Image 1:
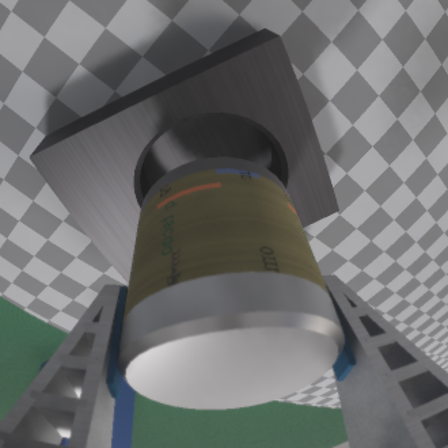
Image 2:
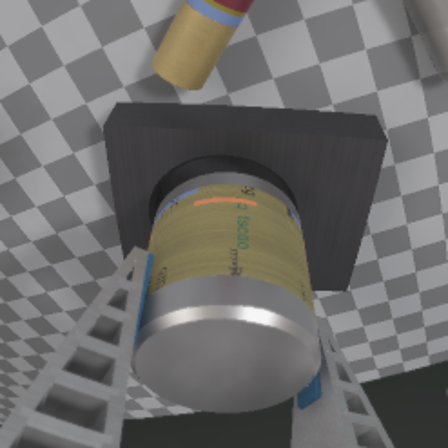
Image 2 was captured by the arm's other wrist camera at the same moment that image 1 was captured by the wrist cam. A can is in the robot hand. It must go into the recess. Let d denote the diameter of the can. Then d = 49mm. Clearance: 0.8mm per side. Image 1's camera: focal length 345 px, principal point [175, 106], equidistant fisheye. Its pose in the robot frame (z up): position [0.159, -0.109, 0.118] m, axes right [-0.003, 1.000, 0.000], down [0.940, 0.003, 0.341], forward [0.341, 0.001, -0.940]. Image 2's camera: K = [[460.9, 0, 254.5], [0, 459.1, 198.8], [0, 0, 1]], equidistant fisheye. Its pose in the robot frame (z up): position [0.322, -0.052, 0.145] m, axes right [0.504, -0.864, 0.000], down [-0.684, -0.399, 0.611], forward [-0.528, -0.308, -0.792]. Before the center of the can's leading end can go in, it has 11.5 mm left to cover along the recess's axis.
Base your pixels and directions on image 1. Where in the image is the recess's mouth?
[212, 185]
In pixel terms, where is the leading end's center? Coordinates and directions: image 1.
[215, 218]
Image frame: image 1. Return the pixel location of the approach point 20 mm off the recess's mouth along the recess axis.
[218, 222]
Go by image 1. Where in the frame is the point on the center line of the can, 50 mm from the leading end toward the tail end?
[231, 356]
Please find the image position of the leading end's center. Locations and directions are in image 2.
[227, 229]
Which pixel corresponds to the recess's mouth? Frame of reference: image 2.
[222, 218]
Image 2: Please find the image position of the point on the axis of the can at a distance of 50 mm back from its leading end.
[224, 354]
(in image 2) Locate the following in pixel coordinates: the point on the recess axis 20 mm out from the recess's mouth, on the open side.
[219, 257]
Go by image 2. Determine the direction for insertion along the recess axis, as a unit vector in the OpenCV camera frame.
[0.00, -0.61, 0.79]
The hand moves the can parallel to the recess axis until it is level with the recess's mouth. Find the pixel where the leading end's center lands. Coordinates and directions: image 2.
[228, 208]
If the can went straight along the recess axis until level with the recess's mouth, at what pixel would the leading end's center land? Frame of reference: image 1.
[212, 198]
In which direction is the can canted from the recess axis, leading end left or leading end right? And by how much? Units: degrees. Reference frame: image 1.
Right, 1.2°
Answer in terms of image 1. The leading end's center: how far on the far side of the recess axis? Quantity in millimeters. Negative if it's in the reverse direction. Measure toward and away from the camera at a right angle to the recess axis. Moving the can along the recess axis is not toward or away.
5.2
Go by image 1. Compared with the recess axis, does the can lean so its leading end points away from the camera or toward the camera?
Toward
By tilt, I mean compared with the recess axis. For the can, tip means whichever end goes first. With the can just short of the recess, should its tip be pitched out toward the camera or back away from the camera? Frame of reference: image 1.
Back away from the camera
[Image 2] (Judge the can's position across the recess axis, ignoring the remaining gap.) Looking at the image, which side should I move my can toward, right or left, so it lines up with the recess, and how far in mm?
Left, 1.9 mm
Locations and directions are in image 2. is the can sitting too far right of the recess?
yes
